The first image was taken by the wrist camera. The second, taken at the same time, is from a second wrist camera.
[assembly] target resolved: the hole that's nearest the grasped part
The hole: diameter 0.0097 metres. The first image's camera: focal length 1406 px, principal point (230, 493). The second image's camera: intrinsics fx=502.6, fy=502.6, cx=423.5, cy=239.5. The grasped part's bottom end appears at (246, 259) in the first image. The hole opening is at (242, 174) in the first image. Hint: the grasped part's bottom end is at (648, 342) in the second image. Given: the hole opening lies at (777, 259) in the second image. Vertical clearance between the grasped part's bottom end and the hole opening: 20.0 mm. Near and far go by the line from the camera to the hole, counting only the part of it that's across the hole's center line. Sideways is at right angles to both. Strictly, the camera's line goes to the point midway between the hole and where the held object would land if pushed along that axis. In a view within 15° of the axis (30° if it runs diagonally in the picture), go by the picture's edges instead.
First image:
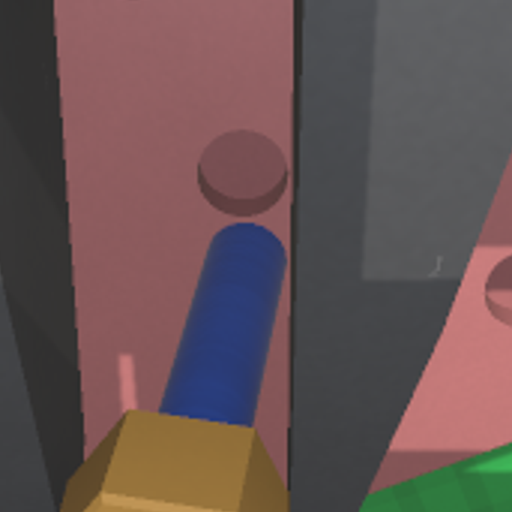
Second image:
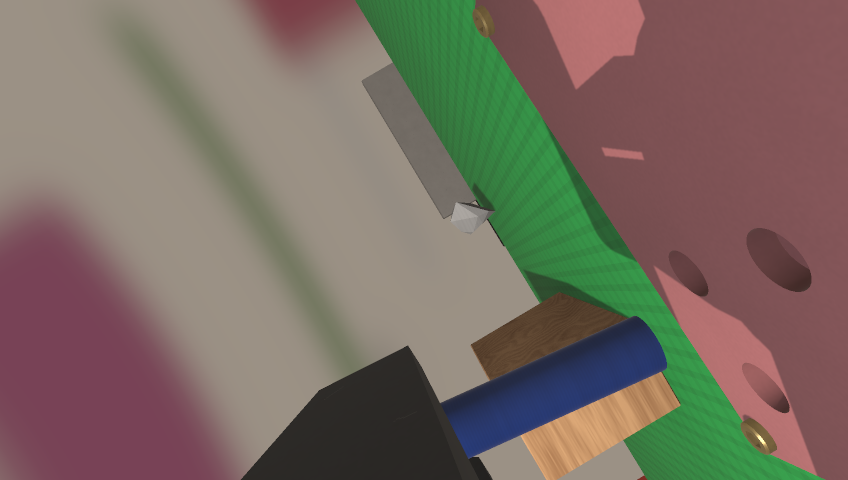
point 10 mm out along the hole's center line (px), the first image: (240, 214)
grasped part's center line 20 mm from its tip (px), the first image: (217, 374)
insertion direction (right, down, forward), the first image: [0.03, -0.58, 0.81]
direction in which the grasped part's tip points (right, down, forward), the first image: [0.13, -0.61, 0.78]
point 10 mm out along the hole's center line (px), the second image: (711, 298)
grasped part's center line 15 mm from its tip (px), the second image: (543, 389)
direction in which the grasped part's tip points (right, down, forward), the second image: [0.91, -0.41, 0.01]
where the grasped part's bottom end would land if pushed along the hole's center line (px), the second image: (778, 264)
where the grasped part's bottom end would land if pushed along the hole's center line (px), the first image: (249, 174)

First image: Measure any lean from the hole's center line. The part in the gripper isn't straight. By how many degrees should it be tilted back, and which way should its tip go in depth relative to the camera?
2°, tip away from the camera

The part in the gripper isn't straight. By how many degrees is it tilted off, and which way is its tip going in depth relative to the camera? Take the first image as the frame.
2°, tip toward the camera

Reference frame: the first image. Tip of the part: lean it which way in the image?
Left
